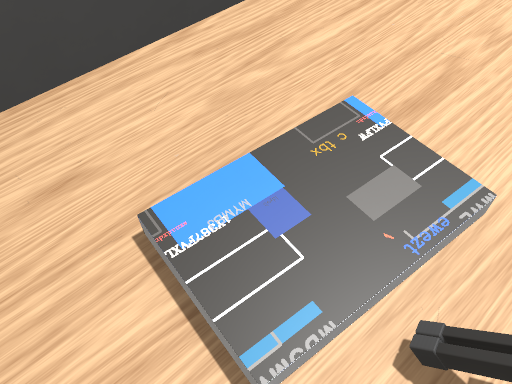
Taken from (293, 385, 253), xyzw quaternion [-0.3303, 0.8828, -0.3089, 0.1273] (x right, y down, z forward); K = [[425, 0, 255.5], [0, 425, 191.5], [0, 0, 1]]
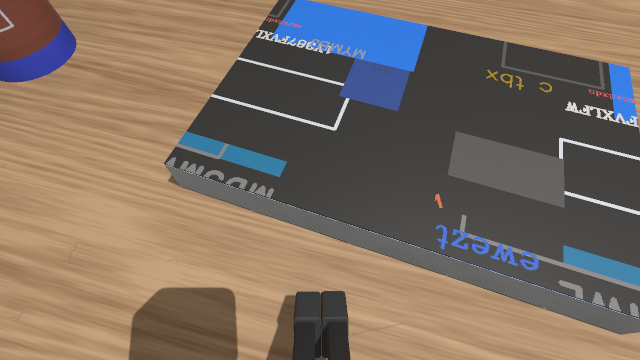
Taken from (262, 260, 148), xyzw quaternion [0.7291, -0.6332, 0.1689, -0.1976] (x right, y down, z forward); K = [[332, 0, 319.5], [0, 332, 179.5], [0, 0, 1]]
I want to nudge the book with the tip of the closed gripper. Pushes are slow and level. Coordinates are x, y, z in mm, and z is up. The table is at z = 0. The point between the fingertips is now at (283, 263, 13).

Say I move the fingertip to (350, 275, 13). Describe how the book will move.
It slides, and turns clockwise by about 15° (seen from above).
